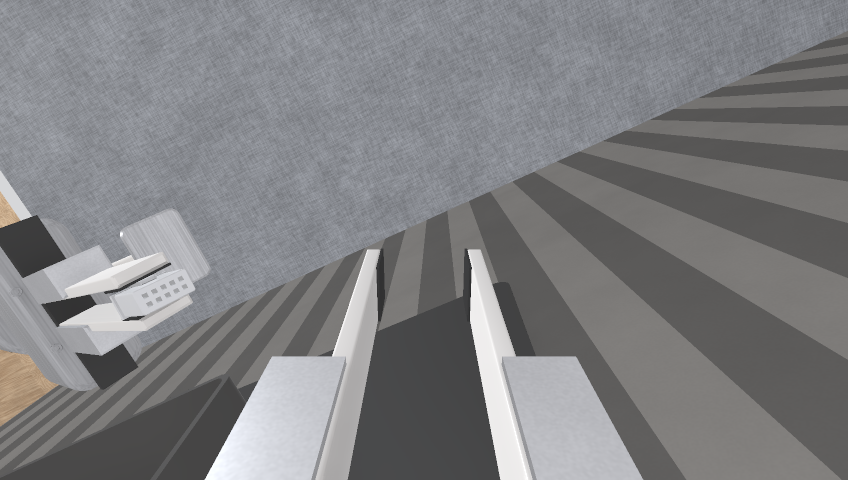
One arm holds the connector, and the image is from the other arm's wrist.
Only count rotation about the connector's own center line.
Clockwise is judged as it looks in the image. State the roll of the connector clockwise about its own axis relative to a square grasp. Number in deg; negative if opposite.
3
